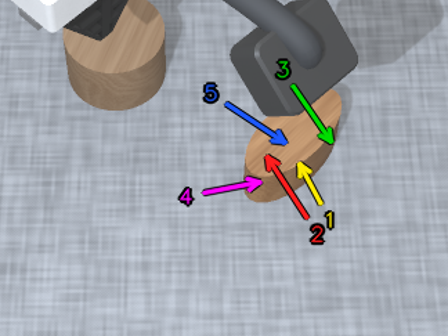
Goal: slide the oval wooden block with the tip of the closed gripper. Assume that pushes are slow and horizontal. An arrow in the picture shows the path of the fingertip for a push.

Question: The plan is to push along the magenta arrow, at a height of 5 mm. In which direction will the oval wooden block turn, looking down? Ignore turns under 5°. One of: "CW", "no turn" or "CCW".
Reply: CCW
